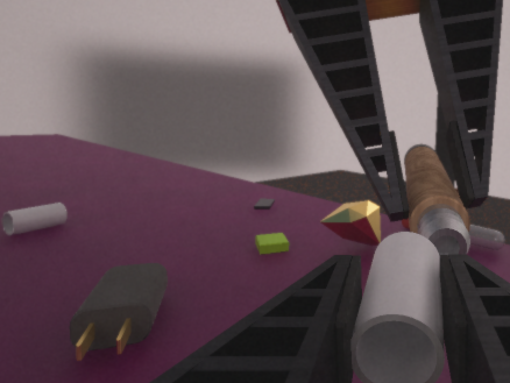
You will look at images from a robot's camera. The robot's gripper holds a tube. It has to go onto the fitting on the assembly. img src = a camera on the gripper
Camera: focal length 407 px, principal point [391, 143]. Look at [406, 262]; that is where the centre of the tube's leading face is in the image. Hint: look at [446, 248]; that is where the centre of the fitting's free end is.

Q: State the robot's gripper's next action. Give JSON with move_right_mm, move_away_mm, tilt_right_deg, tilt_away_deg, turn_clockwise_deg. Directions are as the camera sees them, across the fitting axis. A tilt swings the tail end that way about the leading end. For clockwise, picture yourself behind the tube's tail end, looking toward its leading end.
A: {"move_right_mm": 11.0, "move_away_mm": -0.3, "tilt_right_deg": 5, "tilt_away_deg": -4, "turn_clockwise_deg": 0}
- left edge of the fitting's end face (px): [425, 251]
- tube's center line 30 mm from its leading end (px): [397, 342]
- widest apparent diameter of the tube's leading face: 67 px
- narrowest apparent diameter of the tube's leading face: 60 px
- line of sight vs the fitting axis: 24°
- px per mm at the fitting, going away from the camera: 3.5
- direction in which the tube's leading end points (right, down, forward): [0.10, -0.23, 0.97]
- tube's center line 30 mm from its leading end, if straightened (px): [410, 331]
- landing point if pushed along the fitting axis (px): [406, 255]
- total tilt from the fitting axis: 6°
